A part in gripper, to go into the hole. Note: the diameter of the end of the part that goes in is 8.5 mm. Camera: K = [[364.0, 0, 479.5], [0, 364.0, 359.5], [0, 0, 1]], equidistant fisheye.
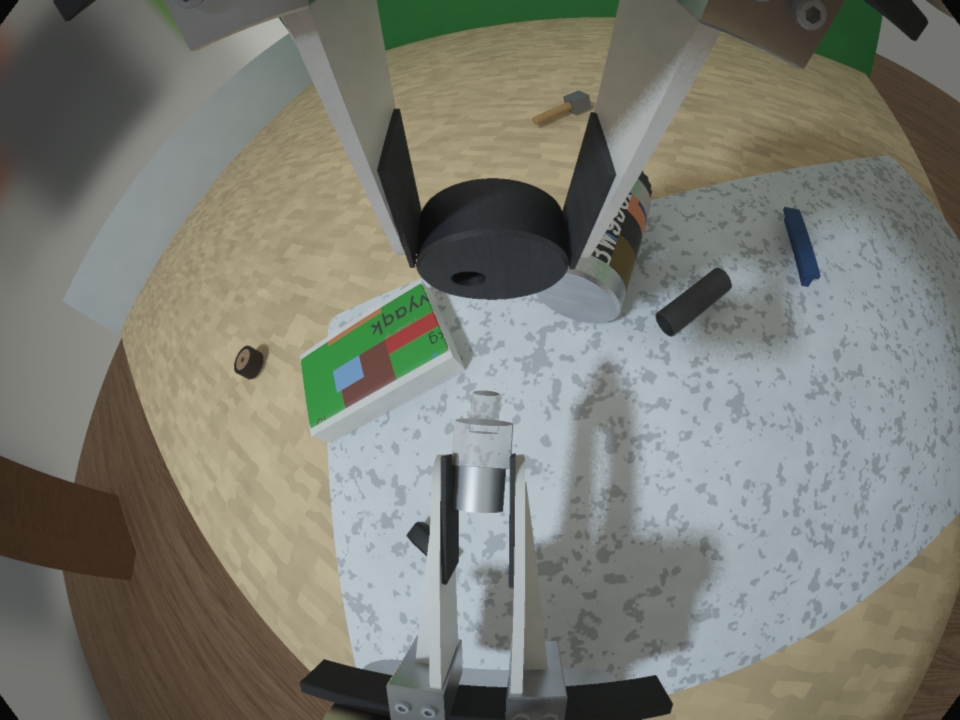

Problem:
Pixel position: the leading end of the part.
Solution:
[486, 393]
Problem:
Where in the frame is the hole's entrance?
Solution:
[468, 279]
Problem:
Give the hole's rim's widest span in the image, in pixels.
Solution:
35 px
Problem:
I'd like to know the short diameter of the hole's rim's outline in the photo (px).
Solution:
15 px
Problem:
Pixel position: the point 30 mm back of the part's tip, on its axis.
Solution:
[478, 494]
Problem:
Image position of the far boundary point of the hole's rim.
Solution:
[469, 286]
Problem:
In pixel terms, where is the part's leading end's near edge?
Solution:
[486, 390]
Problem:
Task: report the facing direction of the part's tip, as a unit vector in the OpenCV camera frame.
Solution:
[0.07, -0.96, 0.28]
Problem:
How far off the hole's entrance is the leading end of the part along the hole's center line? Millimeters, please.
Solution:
30.0 mm
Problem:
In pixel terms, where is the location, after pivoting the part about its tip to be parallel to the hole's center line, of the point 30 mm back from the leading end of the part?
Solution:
[486, 494]
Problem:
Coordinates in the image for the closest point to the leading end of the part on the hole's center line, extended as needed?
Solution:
[467, 386]
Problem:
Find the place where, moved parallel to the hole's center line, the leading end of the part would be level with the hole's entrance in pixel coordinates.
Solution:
[485, 298]
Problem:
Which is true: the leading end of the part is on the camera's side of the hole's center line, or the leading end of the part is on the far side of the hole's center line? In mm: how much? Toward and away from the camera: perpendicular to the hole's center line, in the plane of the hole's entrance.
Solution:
far side, 14.5 mm
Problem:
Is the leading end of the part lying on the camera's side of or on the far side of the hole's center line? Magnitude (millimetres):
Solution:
far side, 14.5 mm
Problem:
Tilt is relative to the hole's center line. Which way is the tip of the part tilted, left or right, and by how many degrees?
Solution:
Right, 4 degrees
